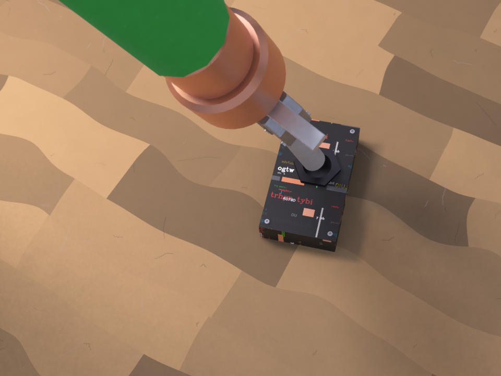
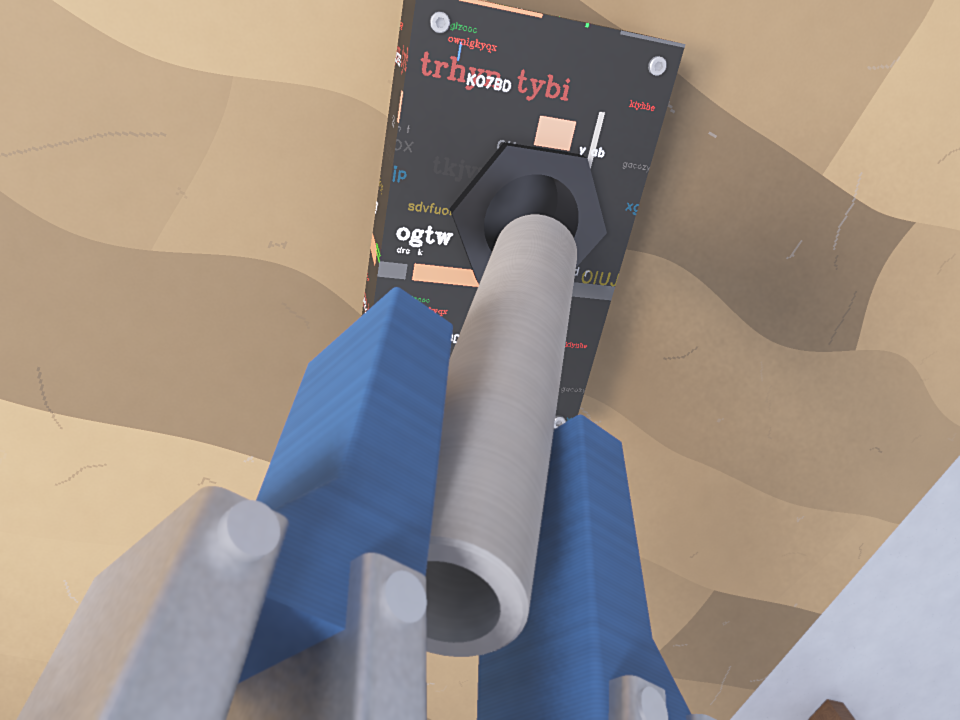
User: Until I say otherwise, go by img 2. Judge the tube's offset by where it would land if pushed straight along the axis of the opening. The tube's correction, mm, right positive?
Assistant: 2.4 mm
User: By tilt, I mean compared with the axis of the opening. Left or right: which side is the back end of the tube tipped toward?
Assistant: Left
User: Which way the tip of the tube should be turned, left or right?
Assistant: It should be turned to the left.
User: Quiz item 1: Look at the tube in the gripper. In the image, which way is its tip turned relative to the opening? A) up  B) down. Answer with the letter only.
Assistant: A
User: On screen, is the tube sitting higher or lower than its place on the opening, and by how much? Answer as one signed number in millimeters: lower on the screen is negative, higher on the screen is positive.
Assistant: -2.9 mm
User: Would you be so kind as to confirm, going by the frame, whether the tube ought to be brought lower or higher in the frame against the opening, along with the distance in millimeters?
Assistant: Higher, 2.9 mm
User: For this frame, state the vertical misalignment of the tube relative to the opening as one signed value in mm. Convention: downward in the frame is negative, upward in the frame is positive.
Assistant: -2.9 mm
